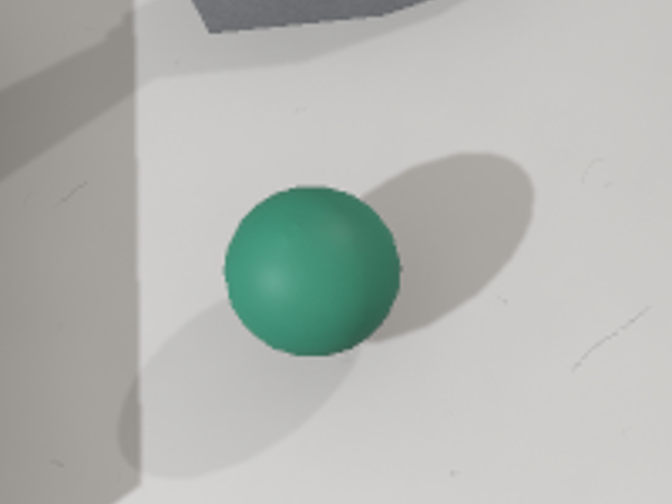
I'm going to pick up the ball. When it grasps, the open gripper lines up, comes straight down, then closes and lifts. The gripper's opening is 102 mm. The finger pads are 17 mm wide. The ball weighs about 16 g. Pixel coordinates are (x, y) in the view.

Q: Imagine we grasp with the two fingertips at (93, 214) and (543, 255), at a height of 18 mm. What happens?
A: It's held firmly, and lifts cleanly.
